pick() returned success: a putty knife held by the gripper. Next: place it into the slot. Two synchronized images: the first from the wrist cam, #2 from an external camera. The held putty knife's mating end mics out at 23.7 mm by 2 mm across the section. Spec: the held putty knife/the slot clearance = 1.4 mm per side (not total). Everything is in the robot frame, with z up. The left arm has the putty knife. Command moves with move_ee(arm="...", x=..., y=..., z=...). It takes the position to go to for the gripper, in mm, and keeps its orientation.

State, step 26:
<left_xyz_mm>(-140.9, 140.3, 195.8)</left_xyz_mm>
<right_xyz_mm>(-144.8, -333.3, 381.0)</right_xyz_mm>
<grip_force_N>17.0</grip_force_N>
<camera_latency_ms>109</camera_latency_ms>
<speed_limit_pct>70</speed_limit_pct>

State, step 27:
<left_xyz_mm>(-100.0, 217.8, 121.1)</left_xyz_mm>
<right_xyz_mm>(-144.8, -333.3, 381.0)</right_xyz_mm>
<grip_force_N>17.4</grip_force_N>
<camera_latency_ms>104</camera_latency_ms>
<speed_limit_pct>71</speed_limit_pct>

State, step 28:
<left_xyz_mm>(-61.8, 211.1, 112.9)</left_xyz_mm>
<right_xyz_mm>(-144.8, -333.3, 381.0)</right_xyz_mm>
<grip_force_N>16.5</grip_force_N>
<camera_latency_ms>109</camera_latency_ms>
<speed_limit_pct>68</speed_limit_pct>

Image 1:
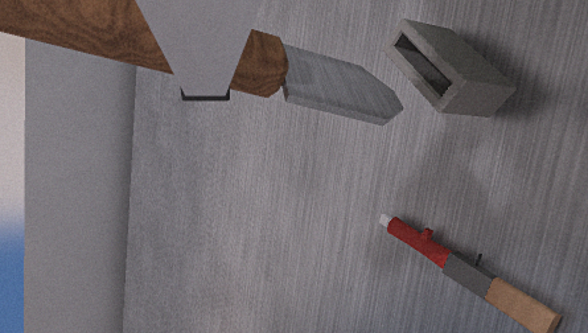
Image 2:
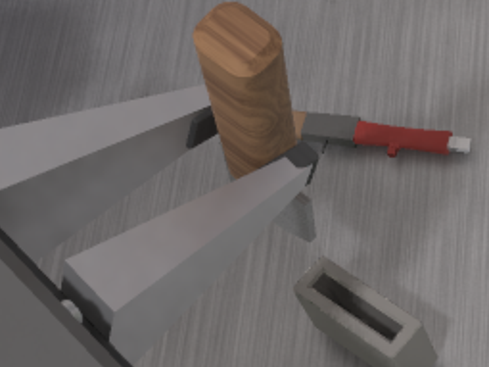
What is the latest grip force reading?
16.5 N
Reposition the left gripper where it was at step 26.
move_ee(arm="left", x=-140.9, y=140.3, z=195.8)
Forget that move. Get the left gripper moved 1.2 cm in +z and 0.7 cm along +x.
move_ee(arm="left", x=-54.8, y=211.1, z=124.9)
